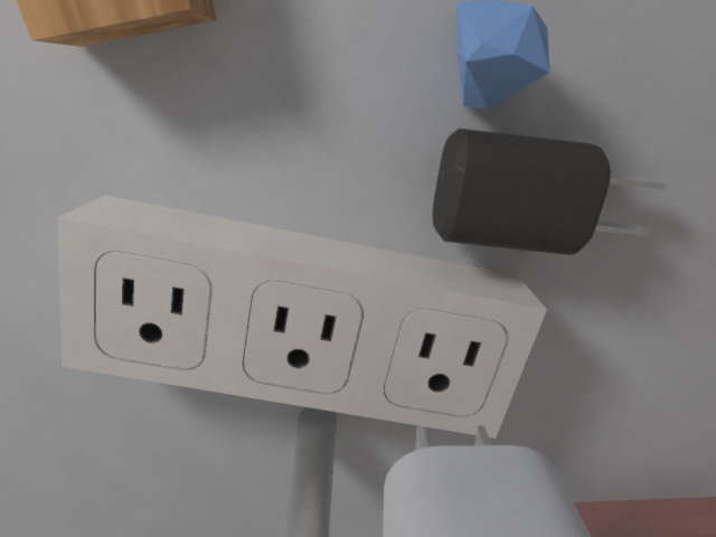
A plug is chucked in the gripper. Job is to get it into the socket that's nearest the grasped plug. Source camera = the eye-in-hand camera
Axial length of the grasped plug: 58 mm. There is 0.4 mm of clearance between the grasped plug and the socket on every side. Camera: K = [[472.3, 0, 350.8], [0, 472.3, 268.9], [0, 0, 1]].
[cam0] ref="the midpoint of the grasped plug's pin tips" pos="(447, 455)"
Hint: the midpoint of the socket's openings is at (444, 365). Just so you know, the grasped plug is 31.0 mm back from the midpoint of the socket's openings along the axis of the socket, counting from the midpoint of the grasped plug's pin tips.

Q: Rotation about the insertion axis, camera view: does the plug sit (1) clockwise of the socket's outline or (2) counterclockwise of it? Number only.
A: 2
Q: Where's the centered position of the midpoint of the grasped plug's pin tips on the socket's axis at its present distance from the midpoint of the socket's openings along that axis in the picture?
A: (471, 445)
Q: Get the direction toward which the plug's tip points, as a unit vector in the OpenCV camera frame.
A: [0.00, -0.37, 0.93]
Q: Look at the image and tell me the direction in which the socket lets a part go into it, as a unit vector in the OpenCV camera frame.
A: [0.00, -0.37, 0.93]
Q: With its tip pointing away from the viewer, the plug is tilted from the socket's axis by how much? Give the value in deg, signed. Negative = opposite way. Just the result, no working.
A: 0
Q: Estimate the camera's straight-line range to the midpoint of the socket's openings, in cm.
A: 13.6 cm
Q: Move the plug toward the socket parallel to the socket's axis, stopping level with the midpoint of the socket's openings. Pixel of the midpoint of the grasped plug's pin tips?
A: (426, 373)
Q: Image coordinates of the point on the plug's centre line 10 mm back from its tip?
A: (457, 492)
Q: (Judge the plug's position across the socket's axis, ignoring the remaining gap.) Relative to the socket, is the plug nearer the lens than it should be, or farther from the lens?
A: Farther
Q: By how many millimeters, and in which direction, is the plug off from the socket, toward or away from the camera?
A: 1 mm away from the camera
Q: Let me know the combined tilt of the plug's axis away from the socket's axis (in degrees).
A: 0 degrees
